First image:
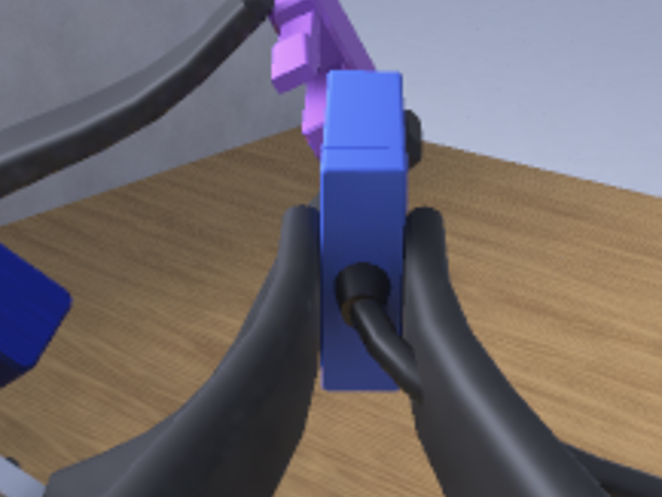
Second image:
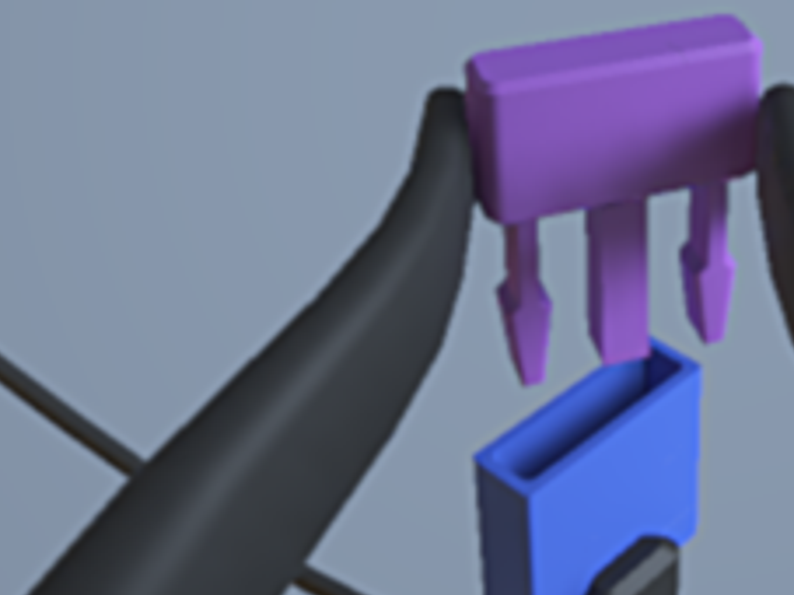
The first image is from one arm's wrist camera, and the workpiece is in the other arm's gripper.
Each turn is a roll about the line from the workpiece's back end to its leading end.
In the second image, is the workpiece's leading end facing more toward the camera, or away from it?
away

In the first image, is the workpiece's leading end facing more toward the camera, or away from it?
toward

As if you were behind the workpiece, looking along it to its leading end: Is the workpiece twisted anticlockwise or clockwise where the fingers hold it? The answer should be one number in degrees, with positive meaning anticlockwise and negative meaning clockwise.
19
